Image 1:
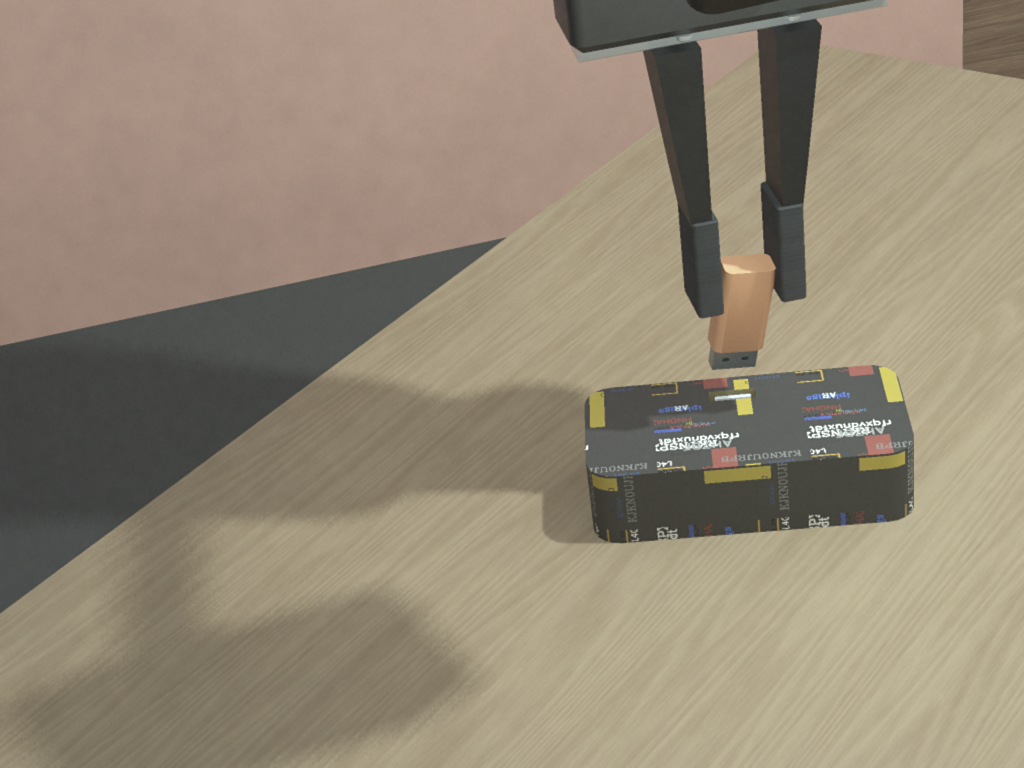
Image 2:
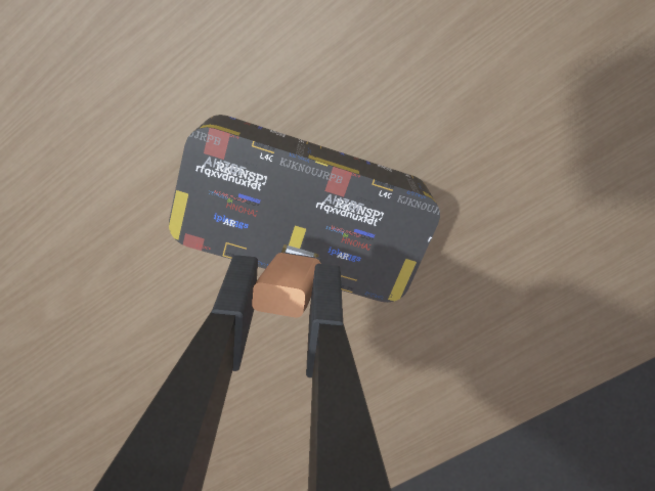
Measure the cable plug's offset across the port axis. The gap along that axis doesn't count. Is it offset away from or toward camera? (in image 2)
Toward

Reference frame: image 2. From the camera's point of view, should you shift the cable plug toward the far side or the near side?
The far side

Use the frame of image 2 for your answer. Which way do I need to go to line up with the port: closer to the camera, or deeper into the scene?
Deeper into the scene.

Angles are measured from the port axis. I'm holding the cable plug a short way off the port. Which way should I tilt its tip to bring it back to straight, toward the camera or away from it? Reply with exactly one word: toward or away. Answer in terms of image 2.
toward

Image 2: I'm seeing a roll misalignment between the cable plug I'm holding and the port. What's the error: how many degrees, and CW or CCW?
11° CCW

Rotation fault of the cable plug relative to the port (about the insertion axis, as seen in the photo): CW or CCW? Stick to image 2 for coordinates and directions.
CCW

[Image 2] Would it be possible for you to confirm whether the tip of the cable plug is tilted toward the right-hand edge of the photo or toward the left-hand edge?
It is tilted toward the right-hand edge.

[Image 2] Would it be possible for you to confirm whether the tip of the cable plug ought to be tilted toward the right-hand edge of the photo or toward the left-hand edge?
It ought to be tilted toward the left-hand edge.

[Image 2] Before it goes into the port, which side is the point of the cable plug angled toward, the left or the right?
It's angled toward the right.

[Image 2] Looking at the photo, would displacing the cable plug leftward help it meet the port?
Yes

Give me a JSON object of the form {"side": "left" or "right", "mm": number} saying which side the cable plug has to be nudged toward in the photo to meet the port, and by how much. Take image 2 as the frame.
{"side": "left", "mm": 1.0}
